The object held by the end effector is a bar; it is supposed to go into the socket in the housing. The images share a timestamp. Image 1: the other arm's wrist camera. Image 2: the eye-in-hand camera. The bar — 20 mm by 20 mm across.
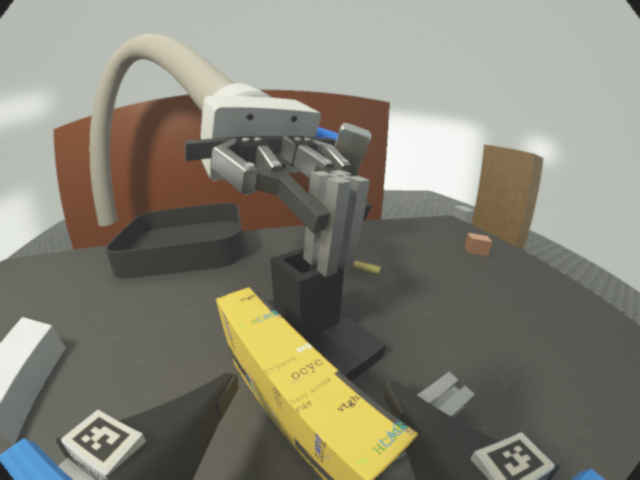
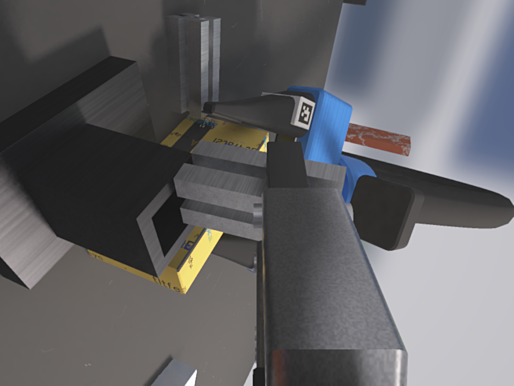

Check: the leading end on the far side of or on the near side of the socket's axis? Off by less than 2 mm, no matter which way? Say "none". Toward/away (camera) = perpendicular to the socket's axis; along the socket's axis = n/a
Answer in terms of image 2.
none
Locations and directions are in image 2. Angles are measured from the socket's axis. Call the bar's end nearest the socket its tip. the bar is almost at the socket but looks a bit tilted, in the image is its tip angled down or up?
its tip is angled down.
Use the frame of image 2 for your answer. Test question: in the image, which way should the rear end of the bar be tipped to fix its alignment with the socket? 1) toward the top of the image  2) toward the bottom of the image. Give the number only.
2
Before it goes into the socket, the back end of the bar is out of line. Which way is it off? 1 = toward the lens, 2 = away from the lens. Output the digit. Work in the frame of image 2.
2
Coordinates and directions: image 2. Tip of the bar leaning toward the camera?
Yes
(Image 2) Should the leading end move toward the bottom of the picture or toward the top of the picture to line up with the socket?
Down
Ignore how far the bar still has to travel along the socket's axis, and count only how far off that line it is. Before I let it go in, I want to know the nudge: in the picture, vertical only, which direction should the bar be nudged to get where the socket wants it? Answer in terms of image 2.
Down
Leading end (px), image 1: (328, 262)
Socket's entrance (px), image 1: (306, 261)
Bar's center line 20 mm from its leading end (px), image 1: (333, 229)
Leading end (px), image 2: (191, 181)
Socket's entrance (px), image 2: (175, 216)
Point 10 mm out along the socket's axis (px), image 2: (202, 225)
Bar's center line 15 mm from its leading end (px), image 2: (234, 190)
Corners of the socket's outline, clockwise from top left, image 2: (187, 174), (195, 215), (164, 257), (151, 217)
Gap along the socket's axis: 1.3 mm
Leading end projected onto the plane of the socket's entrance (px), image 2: (188, 180)
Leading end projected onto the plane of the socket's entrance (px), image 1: (328, 264)
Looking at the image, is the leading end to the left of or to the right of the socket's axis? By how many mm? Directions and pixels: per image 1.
12.3 mm right
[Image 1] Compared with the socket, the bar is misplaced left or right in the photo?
Right
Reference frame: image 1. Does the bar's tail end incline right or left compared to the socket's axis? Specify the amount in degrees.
4 deg right
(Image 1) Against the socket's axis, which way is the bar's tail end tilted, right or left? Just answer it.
Right
